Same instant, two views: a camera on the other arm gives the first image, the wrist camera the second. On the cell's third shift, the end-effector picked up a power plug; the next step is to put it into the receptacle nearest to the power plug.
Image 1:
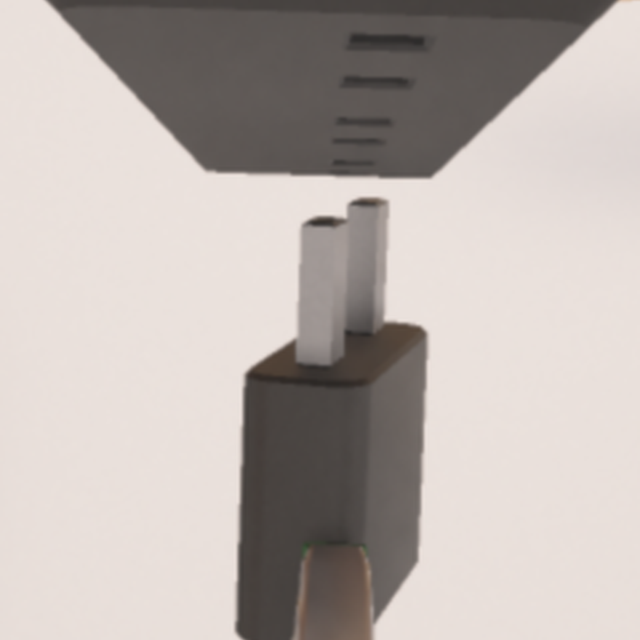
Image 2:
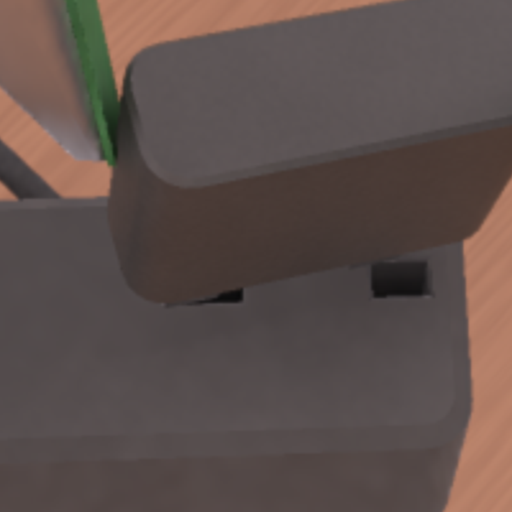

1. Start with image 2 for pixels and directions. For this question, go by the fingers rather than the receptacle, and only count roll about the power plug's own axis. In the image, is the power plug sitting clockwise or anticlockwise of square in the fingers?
anticlockwise

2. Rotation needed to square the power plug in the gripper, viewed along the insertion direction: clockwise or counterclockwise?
Clockwise

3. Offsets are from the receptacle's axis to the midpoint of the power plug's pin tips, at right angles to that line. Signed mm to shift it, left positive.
-3.3 mm

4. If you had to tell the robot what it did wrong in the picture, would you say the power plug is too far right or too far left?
I'd say it's too far left.

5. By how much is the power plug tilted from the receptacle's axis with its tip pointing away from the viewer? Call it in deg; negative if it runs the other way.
0.4

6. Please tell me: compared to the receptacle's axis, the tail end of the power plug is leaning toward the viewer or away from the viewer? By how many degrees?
toward, 0.4°

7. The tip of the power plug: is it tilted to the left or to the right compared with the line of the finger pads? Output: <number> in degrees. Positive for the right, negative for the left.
-9.0

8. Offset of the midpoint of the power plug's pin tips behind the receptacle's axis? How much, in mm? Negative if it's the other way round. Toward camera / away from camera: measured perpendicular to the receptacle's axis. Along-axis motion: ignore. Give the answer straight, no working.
-0.3

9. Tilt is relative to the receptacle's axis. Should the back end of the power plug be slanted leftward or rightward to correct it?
It should be slanted leftward.

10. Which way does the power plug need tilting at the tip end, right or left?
Right

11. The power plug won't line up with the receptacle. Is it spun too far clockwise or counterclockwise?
It's spun 14.0° too far counterclockwise.
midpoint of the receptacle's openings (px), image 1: (351, 169)
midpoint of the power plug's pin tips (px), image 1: (347, 208)
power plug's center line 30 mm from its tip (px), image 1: (338, 458)
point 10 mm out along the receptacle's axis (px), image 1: (348, 252)
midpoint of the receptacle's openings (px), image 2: (307, 281)
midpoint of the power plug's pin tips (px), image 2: (277, 269)
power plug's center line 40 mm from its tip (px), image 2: (335, 113)
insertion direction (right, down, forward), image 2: [0.01, 0.28, 0.96]
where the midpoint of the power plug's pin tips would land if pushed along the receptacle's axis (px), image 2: (278, 284)
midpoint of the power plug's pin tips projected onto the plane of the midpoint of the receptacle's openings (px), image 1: (348, 167)
